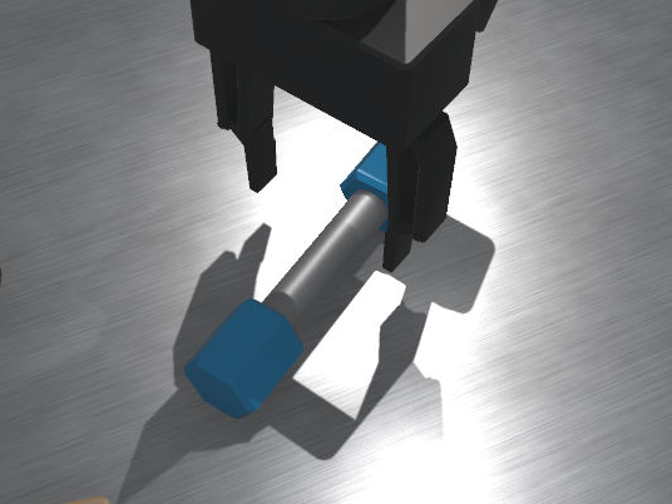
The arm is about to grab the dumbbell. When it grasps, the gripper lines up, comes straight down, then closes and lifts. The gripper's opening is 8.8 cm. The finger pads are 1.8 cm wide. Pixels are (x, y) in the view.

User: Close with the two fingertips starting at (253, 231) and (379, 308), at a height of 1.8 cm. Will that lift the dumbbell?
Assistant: Yes
